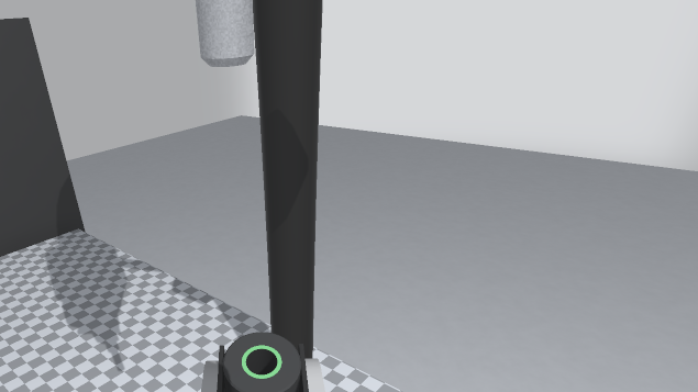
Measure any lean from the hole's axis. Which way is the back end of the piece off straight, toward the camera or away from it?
Away from the camera, by 13°.

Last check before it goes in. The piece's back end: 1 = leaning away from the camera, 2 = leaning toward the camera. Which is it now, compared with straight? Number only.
1

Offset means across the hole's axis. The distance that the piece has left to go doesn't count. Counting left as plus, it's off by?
3.0 mm

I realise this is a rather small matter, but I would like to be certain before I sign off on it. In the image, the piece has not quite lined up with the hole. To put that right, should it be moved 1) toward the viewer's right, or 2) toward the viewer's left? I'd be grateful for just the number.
1
